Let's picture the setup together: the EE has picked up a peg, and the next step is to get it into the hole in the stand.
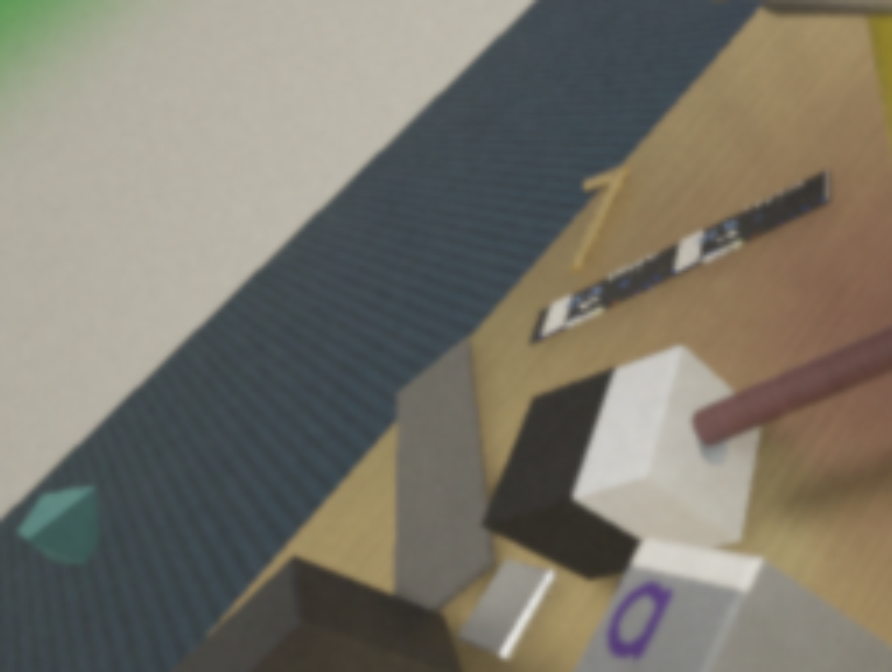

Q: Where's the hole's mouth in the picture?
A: [712, 443]
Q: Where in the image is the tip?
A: [705, 427]
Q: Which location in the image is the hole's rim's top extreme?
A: [705, 421]
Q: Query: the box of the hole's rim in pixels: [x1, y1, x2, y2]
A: [696, 420, 727, 466]
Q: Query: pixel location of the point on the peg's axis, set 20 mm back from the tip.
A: [785, 393]
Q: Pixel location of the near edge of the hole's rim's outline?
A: [698, 448]
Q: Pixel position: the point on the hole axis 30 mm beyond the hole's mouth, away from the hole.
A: [834, 406]
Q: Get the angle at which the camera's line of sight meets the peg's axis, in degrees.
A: 57
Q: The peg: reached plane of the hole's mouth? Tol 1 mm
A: yes
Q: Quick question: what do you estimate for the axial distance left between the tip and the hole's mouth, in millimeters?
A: 0.6
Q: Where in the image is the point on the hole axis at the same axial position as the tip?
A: [714, 442]
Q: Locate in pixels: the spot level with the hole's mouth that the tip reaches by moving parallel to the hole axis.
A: [703, 428]
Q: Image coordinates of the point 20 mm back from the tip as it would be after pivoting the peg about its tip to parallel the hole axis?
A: [785, 402]
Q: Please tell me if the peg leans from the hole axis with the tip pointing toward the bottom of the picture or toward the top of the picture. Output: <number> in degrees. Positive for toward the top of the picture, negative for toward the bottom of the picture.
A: -5
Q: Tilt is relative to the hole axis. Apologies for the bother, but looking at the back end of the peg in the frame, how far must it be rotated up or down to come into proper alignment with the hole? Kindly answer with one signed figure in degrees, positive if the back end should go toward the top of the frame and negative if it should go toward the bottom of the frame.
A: -5°
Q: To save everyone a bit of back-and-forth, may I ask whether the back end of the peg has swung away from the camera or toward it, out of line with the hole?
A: Away
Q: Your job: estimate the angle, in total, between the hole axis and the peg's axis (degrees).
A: 6
